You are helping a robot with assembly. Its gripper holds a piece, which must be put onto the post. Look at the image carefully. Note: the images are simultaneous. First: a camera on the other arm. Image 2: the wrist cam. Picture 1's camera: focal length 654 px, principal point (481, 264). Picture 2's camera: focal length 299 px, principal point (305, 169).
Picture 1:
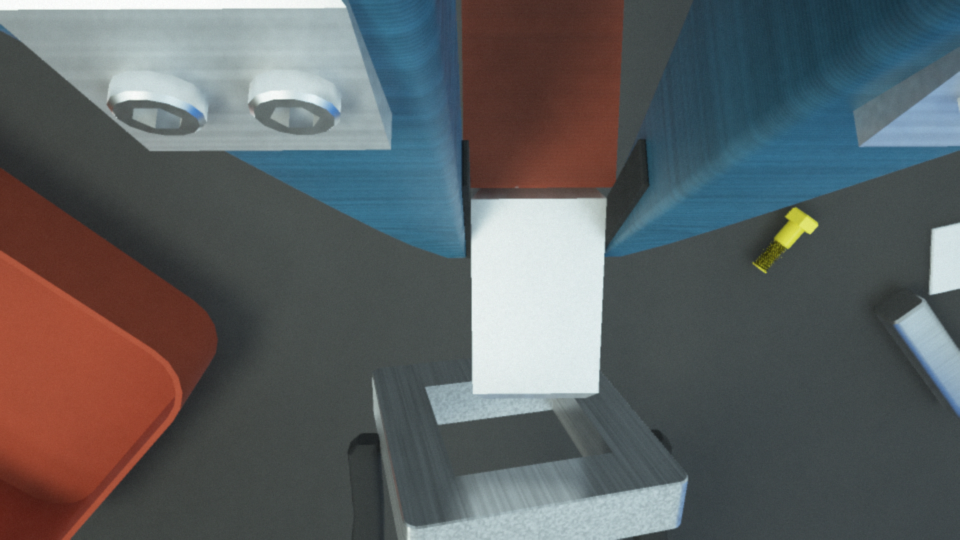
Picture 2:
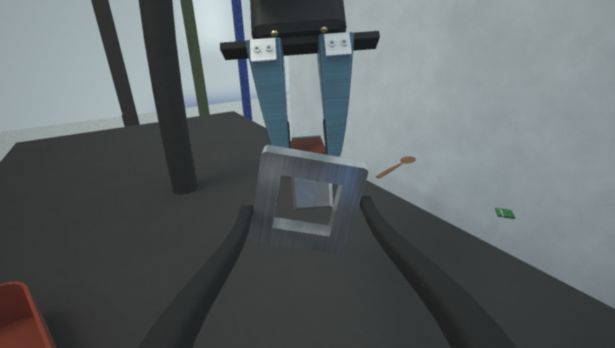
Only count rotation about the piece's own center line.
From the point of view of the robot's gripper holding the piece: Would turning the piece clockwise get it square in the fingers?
No

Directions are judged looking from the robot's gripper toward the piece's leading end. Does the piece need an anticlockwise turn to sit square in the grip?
Yes
